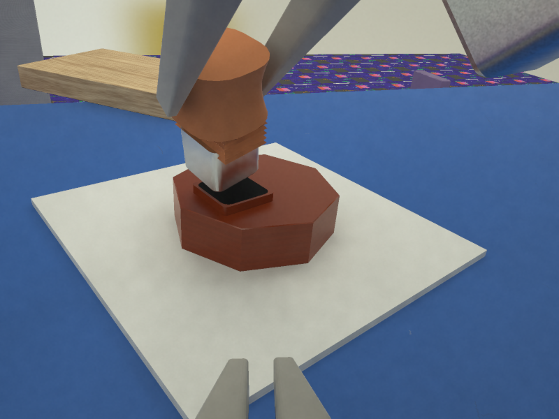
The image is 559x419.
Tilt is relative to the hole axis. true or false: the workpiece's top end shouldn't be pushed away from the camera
false

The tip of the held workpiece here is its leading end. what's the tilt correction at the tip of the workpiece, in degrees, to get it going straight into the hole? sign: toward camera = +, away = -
+17.3°

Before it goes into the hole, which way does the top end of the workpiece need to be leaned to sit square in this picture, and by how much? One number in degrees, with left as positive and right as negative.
-2.9°

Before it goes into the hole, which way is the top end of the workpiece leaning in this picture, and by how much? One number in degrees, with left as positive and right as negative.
2.9°

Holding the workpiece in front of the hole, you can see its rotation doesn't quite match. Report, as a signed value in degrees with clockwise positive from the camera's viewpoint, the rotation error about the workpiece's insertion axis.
-4.4 degrees

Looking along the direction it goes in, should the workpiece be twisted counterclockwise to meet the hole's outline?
No.

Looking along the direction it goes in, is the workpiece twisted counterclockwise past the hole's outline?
Yes.

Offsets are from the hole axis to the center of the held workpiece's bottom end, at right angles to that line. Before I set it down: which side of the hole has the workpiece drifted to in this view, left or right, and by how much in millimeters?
Left, 6 millimeters

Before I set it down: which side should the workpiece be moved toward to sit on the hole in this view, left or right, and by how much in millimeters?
Right, 6 millimeters

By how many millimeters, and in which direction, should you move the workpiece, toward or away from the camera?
2 mm away from the camera

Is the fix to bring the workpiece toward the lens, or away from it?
Away from the lens, 2 mm.
